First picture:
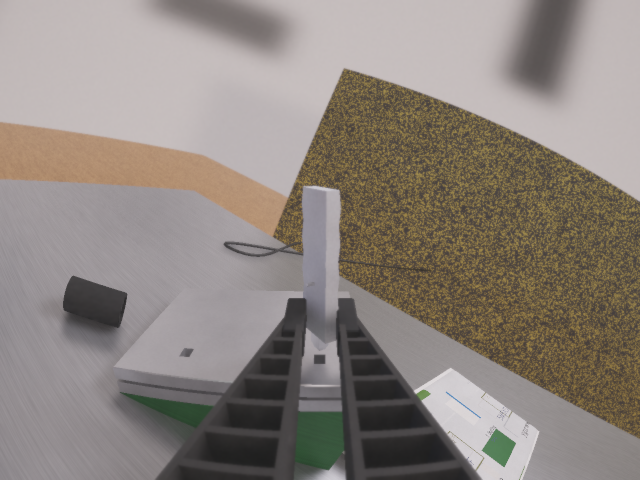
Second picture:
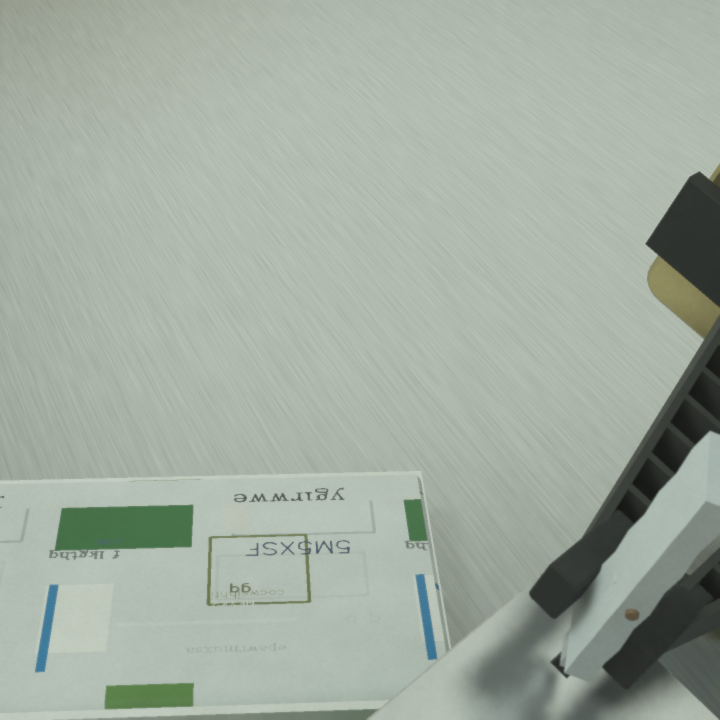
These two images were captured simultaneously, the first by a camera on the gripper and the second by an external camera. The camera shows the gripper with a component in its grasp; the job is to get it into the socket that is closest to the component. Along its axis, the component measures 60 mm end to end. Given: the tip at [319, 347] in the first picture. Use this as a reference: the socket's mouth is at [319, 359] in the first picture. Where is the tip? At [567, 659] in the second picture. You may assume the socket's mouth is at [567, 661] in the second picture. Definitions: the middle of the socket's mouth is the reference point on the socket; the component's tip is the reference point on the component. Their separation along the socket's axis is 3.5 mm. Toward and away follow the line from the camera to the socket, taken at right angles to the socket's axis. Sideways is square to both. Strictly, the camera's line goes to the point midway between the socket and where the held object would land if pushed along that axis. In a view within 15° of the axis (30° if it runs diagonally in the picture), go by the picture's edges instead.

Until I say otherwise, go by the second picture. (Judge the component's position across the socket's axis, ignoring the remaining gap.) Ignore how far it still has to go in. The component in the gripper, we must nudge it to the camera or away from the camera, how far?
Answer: Away from the camera, 2.7 mm.
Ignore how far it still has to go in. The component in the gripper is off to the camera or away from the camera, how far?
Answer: To the camera, 2.7 mm.
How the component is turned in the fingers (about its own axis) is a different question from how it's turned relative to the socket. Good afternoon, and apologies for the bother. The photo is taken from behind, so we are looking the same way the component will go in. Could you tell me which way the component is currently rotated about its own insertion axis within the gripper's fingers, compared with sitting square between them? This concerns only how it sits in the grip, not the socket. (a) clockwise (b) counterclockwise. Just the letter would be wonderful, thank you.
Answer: b
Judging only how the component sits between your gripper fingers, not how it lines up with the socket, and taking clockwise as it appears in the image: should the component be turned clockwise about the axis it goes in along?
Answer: Yes
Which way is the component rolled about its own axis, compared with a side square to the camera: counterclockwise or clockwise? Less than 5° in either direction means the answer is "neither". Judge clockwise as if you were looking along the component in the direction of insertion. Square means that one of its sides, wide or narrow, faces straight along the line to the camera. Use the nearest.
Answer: counterclockwise
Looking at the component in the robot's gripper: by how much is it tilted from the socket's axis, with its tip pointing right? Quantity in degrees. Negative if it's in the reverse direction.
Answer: 0
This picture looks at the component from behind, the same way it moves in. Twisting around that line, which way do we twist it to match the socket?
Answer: Clockwise.
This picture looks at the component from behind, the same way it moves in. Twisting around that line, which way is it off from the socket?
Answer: Counterclockwise.
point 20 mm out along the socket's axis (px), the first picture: [319, 312]
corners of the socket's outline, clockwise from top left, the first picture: [313, 354], [325, 354], [325, 363], [313, 363]
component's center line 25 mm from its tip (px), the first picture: [320, 287]
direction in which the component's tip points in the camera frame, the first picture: [0.00, 0.97, 0.25]
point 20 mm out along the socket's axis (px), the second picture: [613, 605]
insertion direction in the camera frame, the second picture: [-0.31, 0.64, 0.70]
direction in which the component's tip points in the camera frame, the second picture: [-0.31, 0.64, 0.70]
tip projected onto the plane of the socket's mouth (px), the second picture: [559, 668]
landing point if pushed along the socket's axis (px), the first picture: [319, 355]
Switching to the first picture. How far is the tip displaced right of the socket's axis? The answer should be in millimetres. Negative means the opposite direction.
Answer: 0.0
